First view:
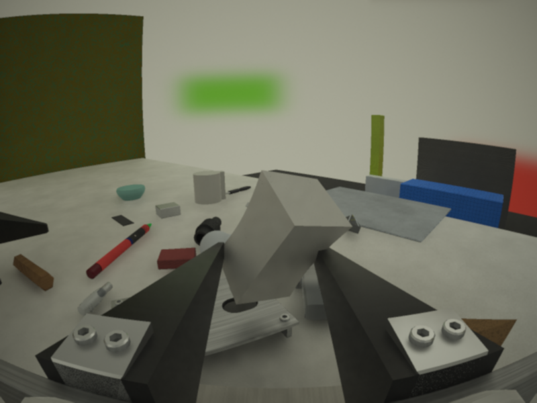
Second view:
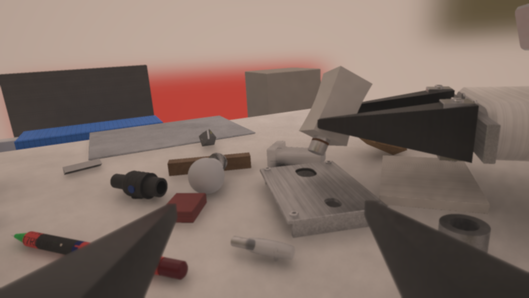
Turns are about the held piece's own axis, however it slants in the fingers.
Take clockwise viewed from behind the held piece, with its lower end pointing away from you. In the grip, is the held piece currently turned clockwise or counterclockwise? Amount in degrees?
25° counterclockwise
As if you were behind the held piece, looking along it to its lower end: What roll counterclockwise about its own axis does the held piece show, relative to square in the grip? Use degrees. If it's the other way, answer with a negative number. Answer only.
+25
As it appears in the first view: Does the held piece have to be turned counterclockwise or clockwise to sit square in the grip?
clockwise
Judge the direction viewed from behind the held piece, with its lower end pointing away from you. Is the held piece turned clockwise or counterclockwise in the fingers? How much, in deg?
25° counterclockwise
